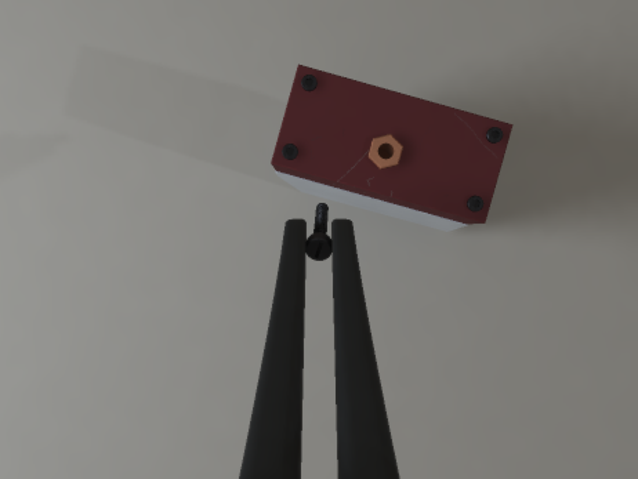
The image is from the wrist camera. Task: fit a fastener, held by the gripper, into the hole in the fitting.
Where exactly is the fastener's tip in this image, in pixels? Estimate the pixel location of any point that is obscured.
[322, 207]

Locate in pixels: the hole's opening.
[385, 151]

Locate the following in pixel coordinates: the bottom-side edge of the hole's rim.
[385, 159]

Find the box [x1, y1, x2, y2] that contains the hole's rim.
[377, 143, 393, 159]

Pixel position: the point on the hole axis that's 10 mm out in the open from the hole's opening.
[389, 147]

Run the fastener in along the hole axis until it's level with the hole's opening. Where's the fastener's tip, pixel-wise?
[322, 209]

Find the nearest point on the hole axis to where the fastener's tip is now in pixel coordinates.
[390, 145]

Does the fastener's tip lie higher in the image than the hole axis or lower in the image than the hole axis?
lower

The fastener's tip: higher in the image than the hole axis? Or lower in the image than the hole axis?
lower

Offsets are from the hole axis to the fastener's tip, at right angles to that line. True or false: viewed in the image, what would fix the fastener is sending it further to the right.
True

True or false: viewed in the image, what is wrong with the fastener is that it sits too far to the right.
False

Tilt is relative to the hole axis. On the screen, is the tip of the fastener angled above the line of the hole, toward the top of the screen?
Yes

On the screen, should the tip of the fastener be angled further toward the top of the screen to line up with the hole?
No

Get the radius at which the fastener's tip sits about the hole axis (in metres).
0.0294 m
